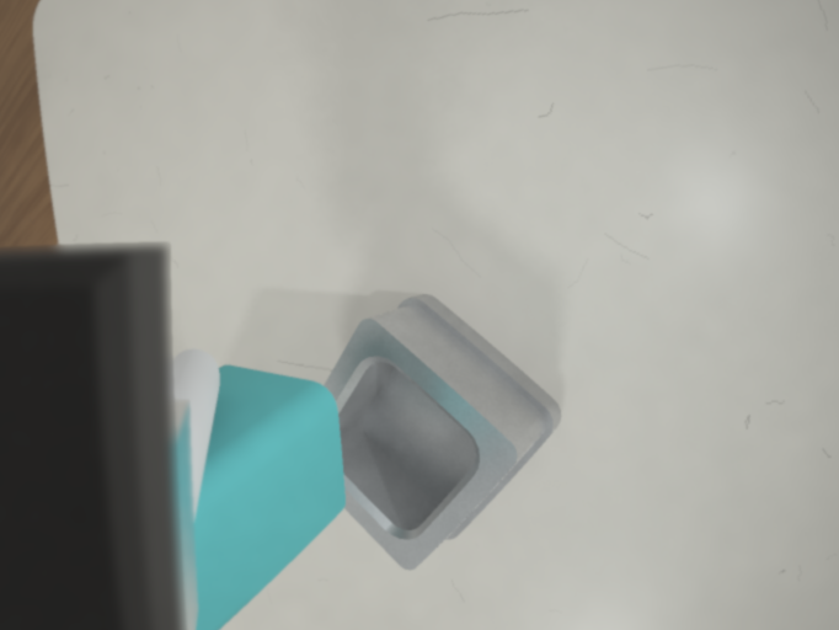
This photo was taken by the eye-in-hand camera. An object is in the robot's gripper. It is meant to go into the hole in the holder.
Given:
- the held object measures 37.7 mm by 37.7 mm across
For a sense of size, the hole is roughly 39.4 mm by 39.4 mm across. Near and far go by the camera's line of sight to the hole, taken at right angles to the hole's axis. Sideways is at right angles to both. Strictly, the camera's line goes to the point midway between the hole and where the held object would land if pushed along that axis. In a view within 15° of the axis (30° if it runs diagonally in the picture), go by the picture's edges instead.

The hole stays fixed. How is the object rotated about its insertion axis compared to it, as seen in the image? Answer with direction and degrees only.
counterclockwise 31.9 degrees

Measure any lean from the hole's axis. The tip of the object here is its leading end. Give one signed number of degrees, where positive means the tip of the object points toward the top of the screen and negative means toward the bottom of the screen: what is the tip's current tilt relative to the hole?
9.3

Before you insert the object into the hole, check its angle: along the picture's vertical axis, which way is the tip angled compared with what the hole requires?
Up

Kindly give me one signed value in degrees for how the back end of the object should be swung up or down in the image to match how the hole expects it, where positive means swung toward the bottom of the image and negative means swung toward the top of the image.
-9.3°

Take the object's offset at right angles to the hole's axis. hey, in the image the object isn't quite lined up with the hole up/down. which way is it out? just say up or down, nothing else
up

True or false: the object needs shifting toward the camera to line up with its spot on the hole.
True
